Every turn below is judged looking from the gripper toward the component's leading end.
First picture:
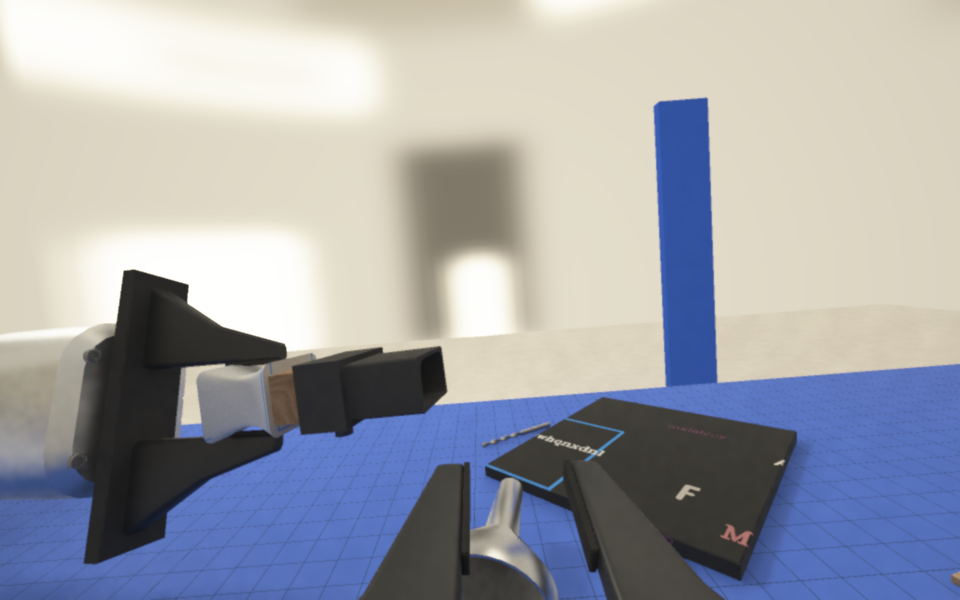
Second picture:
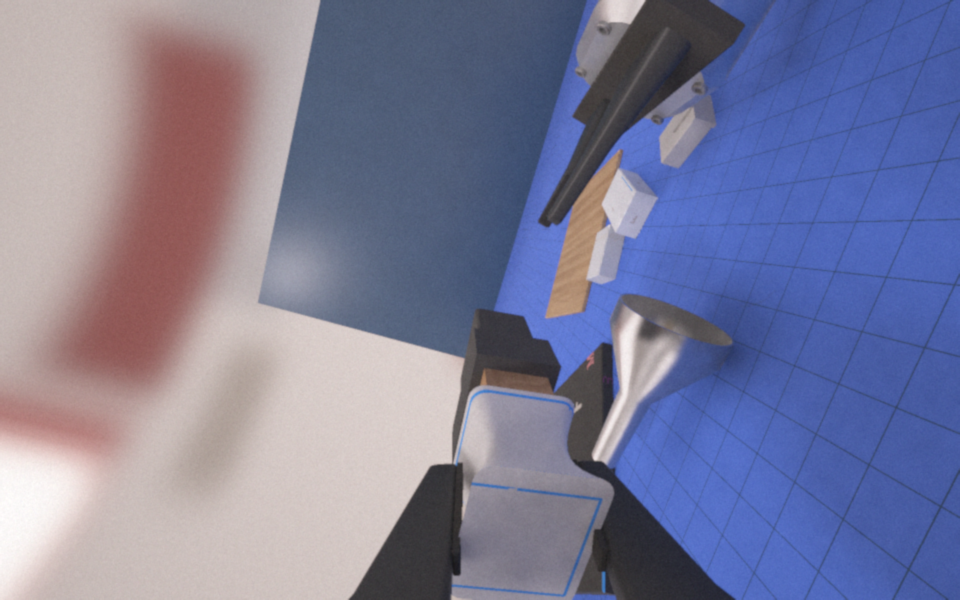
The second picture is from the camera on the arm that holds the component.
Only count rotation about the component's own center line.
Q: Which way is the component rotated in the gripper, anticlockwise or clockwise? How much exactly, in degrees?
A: 12 degrees clockwise
